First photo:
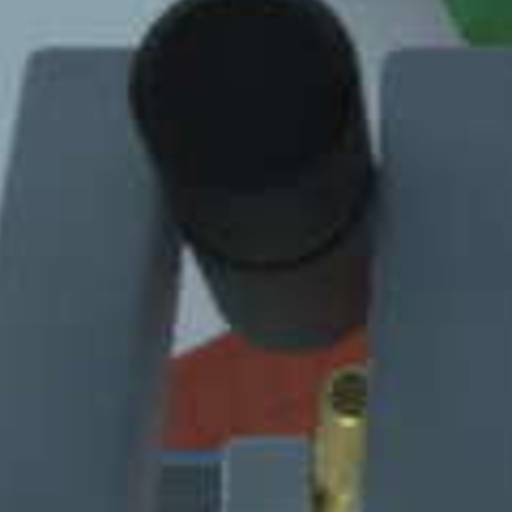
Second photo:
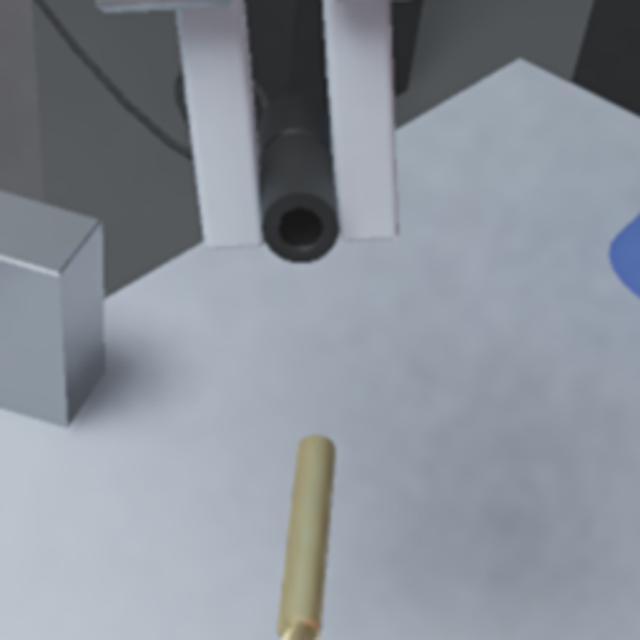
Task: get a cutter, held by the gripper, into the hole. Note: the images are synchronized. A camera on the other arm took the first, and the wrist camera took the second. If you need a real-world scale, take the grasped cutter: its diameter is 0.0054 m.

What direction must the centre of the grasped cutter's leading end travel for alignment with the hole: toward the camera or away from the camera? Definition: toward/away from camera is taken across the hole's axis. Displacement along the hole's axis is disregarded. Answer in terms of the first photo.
toward
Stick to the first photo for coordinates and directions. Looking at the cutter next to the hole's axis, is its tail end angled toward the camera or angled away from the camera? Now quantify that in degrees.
away, 3 degrees
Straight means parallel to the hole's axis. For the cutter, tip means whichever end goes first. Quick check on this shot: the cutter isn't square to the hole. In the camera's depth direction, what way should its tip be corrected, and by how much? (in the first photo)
Away from the camera, 3°
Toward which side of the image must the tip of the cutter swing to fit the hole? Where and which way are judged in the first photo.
Left
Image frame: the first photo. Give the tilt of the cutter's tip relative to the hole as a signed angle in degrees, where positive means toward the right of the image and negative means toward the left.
+5°
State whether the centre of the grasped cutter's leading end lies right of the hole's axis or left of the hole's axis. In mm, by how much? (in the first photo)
right, 1 mm
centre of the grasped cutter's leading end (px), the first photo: (353, 395)
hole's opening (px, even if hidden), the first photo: (298, 264)
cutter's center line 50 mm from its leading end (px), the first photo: (334, 491)
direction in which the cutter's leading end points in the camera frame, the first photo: [0.10, -0.42, -0.90]
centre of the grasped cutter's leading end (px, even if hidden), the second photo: (317, 447)
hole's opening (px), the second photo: (300, 229)
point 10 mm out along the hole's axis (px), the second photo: (302, 262)
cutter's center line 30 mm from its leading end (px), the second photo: (300, 610)
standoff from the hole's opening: 51 mm
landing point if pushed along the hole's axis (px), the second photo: (305, 245)
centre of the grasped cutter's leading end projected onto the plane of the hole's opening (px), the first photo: (307, 222)
